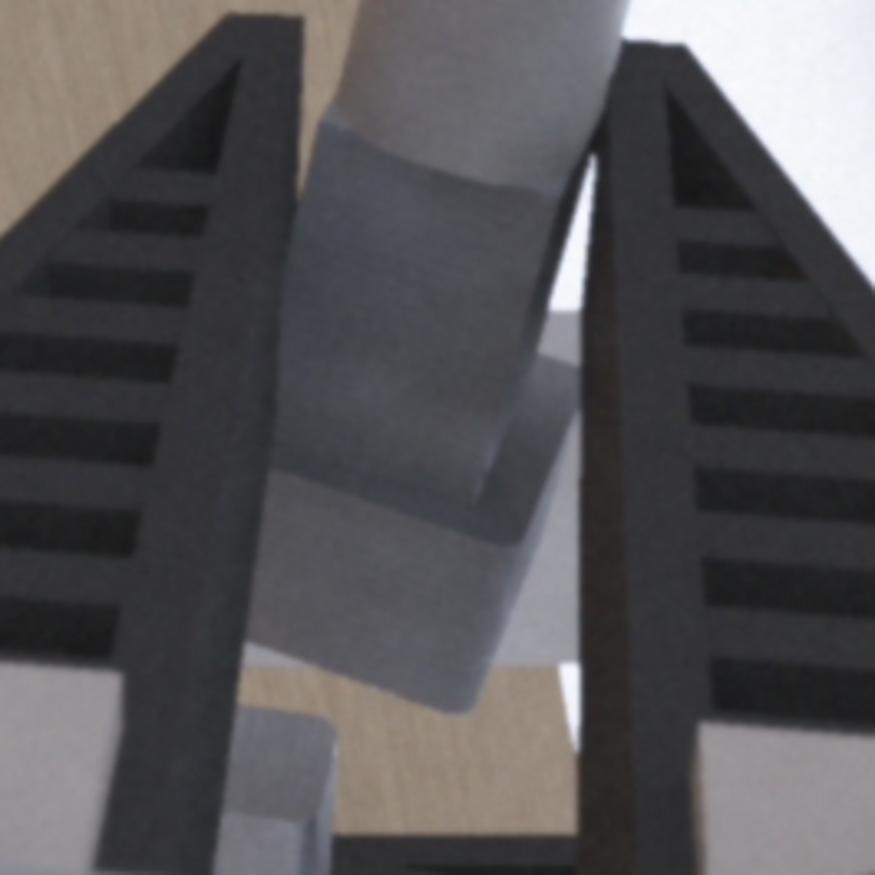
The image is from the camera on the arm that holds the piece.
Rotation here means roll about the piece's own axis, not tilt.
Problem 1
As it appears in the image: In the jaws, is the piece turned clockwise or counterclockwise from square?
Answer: Clockwise
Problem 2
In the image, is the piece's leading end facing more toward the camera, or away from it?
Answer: Away
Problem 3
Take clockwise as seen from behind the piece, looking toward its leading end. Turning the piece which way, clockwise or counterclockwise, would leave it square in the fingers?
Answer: Counterclockwise
